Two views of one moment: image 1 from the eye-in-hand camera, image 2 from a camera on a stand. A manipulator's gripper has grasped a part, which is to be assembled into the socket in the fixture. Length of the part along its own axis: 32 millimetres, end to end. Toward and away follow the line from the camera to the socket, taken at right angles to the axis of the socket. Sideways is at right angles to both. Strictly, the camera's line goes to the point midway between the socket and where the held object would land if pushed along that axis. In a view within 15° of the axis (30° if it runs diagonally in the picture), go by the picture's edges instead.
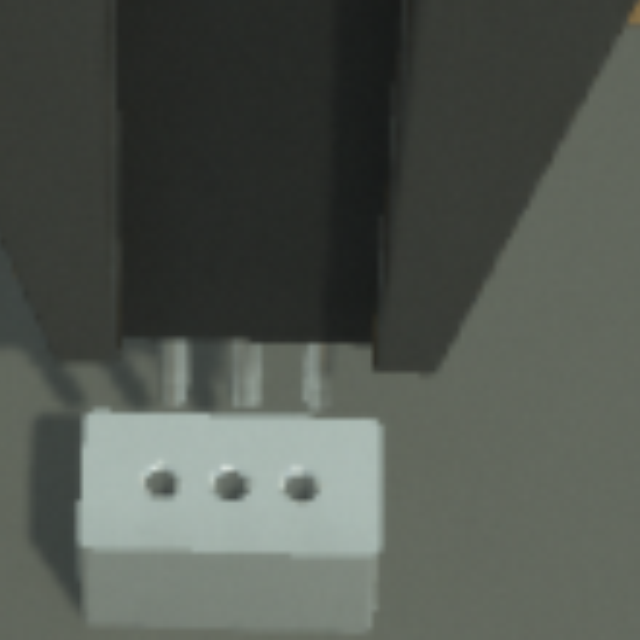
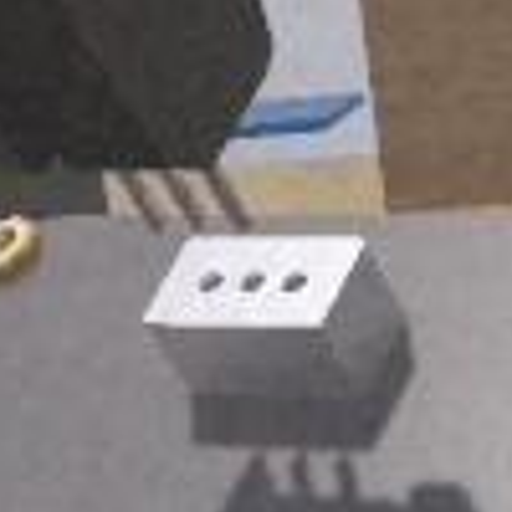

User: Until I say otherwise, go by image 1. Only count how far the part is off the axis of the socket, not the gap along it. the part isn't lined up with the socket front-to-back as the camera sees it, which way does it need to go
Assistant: forward, toward the camera
